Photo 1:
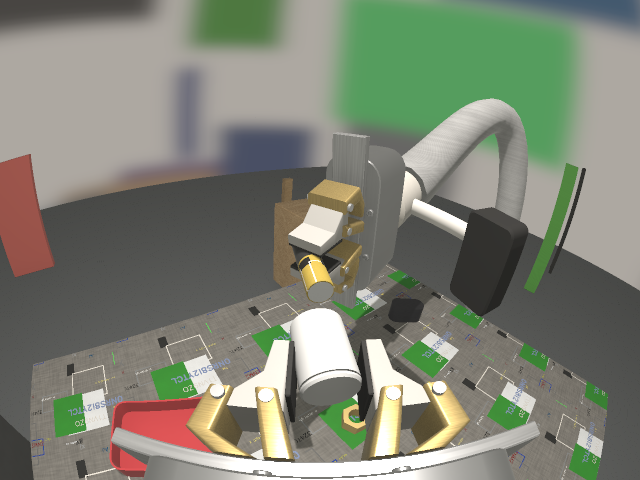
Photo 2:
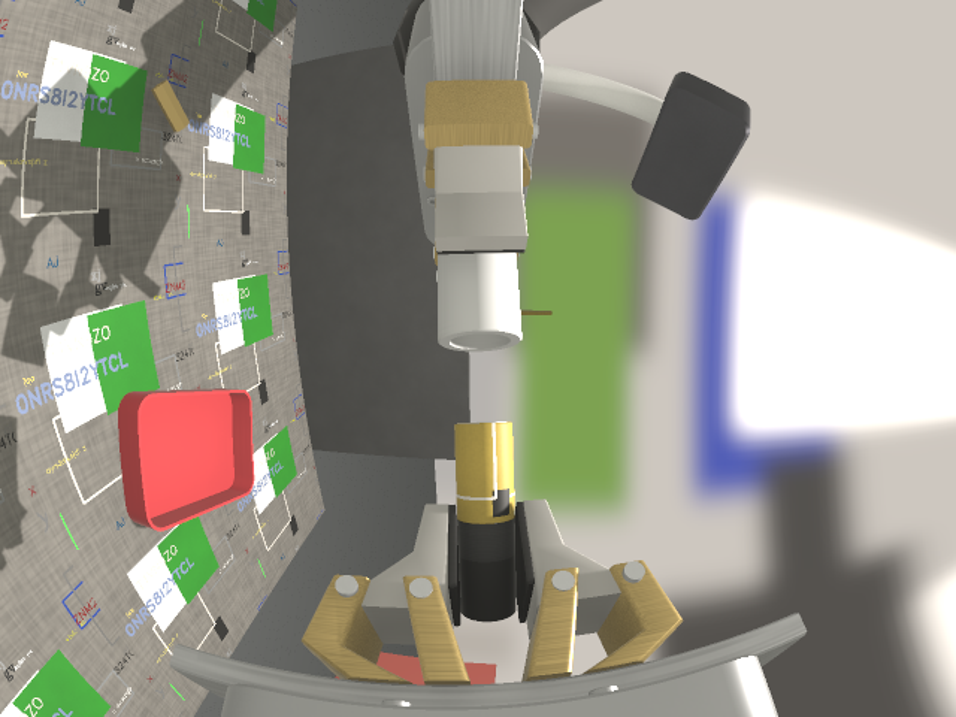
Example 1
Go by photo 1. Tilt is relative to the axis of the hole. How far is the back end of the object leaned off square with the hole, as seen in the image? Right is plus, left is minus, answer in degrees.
-3°

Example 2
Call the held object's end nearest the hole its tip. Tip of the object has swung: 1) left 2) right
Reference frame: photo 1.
2

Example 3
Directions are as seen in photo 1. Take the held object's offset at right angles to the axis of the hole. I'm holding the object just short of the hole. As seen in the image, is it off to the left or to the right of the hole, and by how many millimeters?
To the right, 6 mm

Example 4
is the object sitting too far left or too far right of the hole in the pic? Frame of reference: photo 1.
too far right

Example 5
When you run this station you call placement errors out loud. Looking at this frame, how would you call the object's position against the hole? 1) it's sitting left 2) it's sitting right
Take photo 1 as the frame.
2

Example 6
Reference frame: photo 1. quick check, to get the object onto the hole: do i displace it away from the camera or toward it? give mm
toward the camera, 1 mm
